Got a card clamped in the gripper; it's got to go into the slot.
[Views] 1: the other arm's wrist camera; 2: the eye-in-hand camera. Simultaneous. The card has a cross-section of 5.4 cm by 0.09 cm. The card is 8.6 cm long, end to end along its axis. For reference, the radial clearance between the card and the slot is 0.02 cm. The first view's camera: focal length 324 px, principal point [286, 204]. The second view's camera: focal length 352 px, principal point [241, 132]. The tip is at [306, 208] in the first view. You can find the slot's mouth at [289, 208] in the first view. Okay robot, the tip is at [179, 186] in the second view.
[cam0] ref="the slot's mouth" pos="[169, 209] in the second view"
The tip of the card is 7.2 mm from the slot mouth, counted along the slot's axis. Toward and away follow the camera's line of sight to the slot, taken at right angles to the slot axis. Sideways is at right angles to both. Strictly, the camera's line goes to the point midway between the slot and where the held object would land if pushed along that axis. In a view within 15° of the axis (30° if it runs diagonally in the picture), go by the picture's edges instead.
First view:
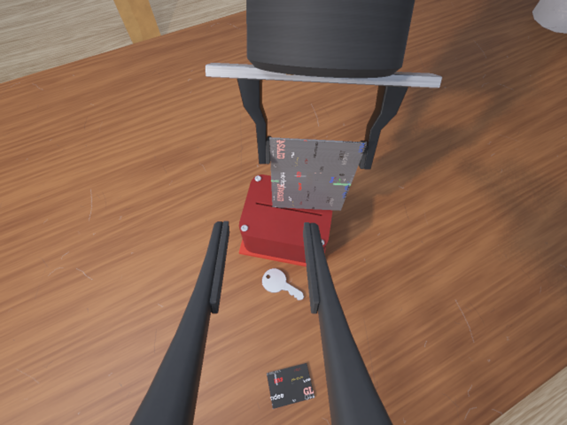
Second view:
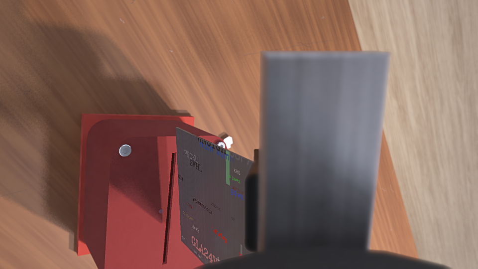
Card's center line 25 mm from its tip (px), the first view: [309, 193]
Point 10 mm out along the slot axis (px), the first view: [289, 203]
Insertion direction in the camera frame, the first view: [-0.02, 0.45, 0.89]
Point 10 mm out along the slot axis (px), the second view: [178, 218]
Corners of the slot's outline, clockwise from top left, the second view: [172, 155], [174, 155], [165, 260], [163, 261]
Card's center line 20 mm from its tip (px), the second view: [201, 202]
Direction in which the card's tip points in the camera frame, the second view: [-0.58, -0.21, 0.79]
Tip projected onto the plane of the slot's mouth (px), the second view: [172, 180]
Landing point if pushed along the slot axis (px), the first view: [305, 212]
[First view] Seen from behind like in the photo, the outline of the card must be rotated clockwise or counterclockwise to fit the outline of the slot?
clockwise
